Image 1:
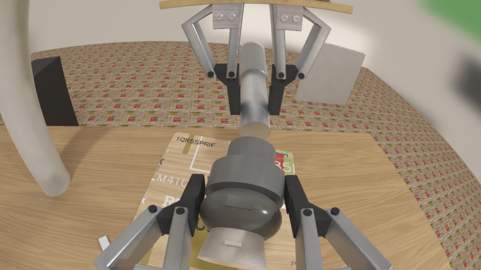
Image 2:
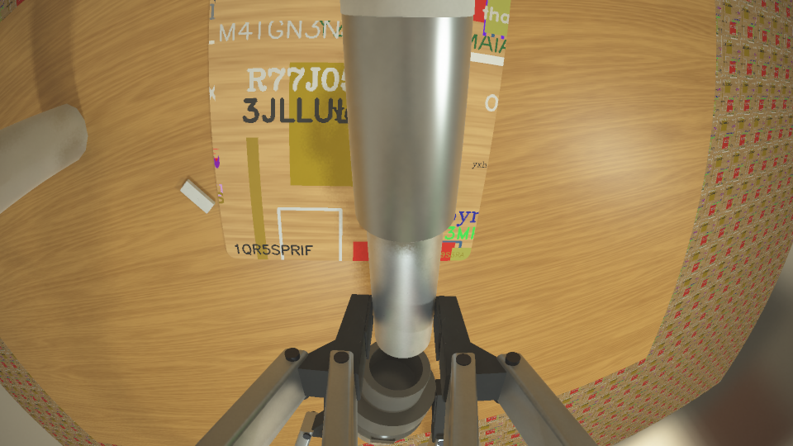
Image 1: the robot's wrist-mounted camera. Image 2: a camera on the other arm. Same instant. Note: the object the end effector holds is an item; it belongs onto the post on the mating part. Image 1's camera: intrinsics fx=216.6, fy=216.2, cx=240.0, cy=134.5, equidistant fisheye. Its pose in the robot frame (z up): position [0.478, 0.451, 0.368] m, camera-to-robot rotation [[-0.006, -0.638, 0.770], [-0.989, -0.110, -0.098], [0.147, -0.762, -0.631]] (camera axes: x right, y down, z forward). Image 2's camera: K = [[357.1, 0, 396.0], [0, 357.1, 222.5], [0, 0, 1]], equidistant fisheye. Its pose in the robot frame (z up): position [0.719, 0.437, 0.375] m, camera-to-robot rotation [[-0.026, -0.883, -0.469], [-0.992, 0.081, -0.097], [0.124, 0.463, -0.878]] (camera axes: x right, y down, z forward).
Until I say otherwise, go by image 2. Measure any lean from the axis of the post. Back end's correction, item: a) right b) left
a
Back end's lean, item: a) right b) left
b
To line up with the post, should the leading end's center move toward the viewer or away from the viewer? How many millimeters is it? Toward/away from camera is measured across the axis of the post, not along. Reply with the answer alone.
Away, 4.4 mm
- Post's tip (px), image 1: [255, 132]
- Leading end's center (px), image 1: [251, 151]
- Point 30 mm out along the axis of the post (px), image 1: [255, 165]
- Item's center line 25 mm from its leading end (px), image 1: [246, 183]
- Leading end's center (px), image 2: [396, 366]
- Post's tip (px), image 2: [403, 334]
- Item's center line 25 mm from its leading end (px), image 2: [389, 387]
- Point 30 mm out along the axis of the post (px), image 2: [402, 366]
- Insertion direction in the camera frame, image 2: [0.00, -0.78, -0.62]
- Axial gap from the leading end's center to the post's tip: 21.2 mm
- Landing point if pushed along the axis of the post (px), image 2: [396, 342]
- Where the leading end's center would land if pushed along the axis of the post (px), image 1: [251, 128]
